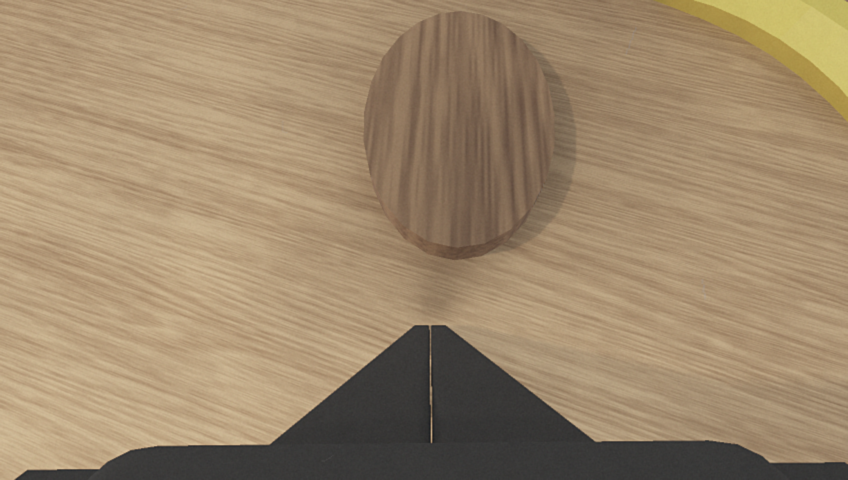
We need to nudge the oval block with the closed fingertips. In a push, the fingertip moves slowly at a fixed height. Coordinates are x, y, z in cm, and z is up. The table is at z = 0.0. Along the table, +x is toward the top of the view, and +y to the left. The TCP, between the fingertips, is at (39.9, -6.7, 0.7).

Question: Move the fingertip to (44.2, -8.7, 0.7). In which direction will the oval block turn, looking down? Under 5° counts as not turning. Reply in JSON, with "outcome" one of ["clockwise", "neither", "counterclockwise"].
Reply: {"outcome": "counterclockwise"}
